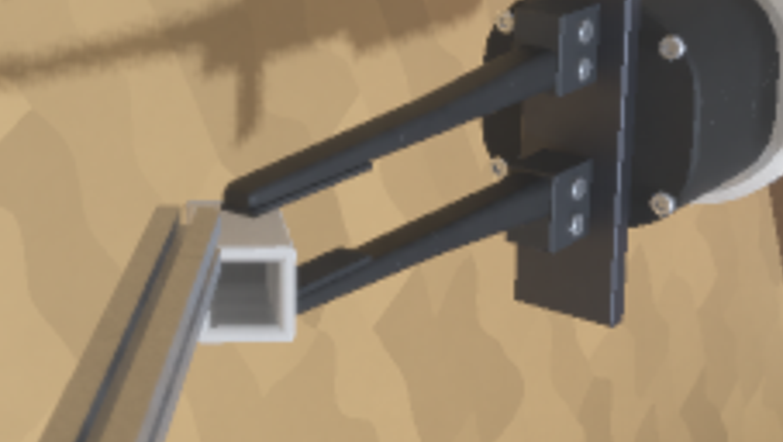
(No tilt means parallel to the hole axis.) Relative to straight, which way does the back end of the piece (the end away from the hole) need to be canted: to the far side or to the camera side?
Far side
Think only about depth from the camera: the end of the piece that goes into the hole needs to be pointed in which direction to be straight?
Toward the camera
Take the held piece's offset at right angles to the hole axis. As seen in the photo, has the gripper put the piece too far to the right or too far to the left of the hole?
It has put it too far to the left.
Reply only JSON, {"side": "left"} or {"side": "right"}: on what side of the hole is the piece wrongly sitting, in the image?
{"side": "left"}
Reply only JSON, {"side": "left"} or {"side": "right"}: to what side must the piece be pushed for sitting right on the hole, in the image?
{"side": "right"}
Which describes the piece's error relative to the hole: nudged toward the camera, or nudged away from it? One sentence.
It's nudged toward the camera.
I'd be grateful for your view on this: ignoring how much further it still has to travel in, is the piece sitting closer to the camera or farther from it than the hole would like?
closer
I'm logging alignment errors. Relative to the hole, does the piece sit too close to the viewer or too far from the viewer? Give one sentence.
It sits too close to the viewer.
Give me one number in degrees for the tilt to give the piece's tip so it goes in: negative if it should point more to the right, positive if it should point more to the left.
+10.2°
